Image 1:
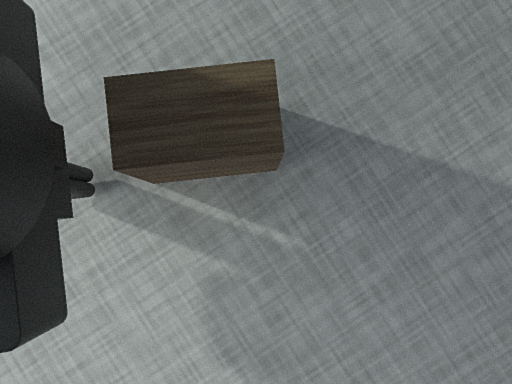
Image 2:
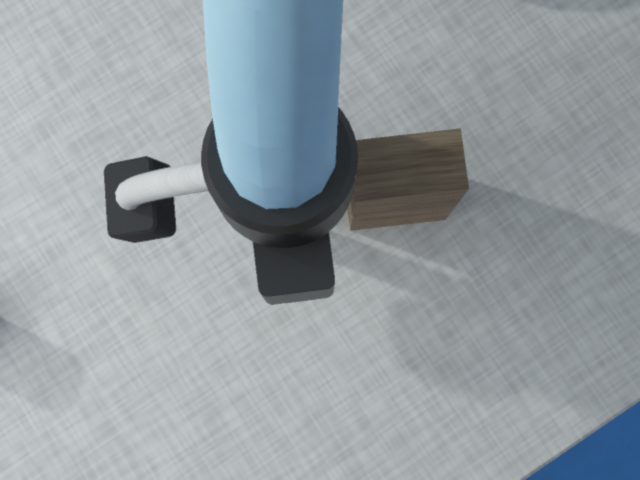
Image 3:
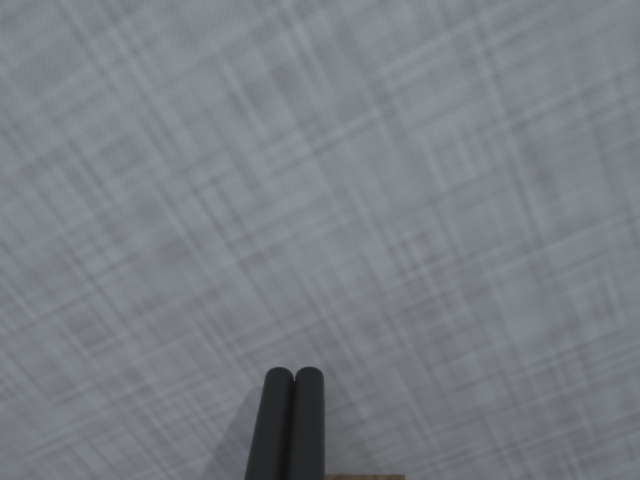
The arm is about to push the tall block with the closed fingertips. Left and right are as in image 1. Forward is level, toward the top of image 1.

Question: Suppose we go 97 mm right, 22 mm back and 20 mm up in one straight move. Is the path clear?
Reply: No
